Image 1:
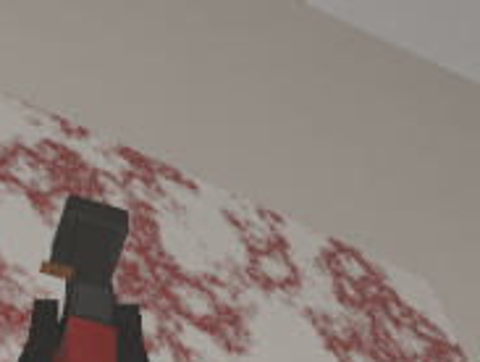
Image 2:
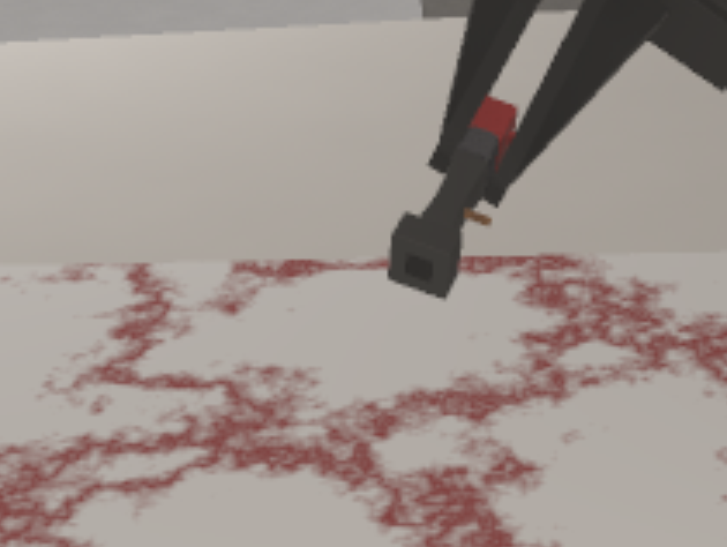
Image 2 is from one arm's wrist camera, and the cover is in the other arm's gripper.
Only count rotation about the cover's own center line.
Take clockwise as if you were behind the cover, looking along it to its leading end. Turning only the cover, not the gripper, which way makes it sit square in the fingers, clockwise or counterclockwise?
counterclockwise
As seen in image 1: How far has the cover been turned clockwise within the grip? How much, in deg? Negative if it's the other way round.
15.1
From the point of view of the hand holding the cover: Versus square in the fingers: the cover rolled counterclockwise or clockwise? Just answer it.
clockwise
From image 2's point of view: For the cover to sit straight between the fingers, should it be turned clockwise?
yes
